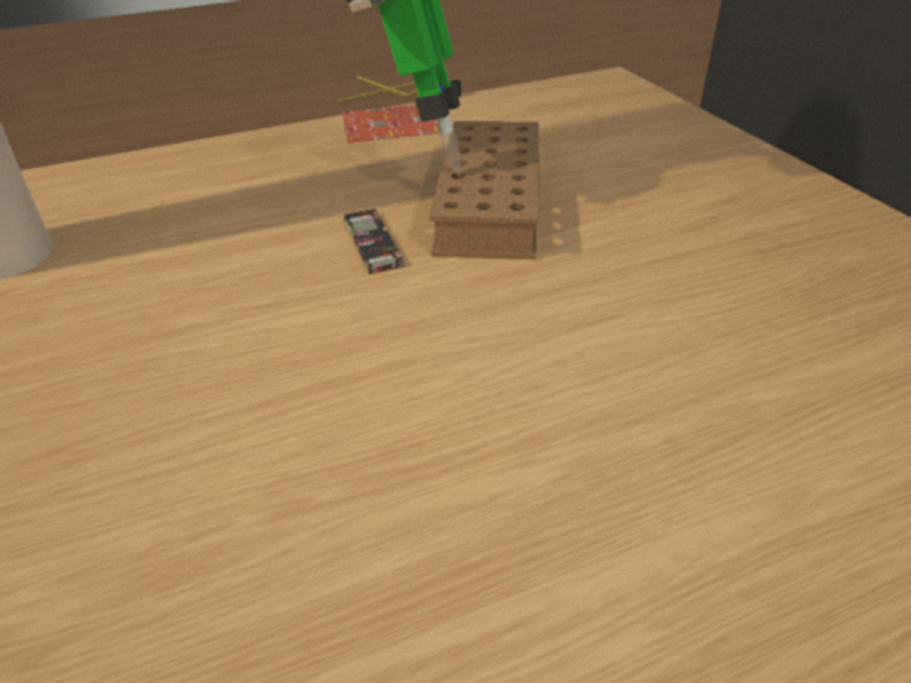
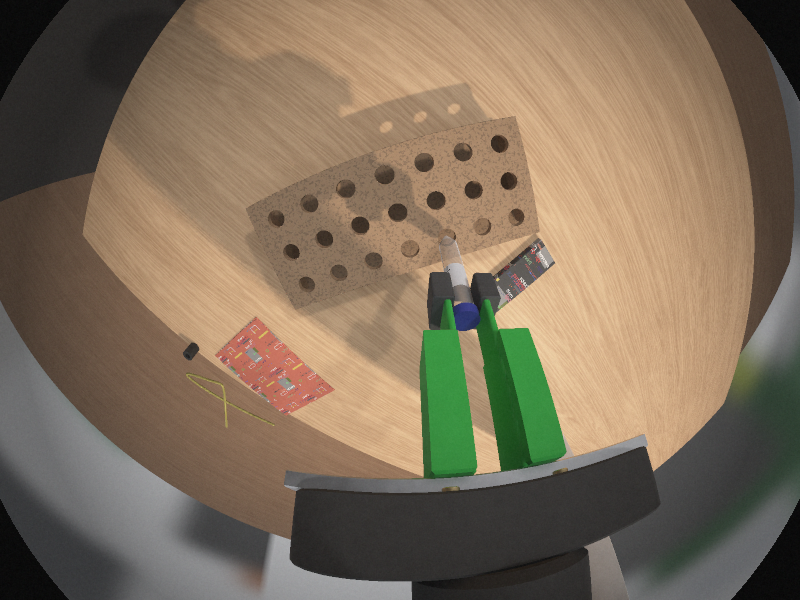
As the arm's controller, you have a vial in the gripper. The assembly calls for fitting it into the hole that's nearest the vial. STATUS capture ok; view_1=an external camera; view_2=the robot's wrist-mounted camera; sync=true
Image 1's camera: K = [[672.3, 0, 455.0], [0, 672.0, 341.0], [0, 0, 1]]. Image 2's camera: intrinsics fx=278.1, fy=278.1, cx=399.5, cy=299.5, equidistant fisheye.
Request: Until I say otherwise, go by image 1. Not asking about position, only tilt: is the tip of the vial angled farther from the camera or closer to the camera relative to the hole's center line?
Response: Closer

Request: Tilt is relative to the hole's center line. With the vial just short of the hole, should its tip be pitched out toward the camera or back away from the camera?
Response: Back away from the camera

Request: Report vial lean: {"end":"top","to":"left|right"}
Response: {"end":"top","to":"left"}

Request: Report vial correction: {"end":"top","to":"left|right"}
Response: {"end":"top","to":"right"}
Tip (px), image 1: (458, 173)
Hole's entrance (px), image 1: (457, 176)
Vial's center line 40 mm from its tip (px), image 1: (445, 128)
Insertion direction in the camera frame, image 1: [0.03, 0.77, 0.64]
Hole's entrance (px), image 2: (446, 237)
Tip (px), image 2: (445, 237)
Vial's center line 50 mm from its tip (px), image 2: (458, 286)
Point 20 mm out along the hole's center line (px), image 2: (453, 245)
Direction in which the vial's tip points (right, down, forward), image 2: [0.00, -0.69, 0.72]
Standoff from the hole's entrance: 1.7 mm
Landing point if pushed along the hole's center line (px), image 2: (445, 236)
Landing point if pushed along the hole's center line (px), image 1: (458, 175)

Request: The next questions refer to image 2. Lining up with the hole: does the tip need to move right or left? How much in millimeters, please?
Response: Right, 1.0 mm
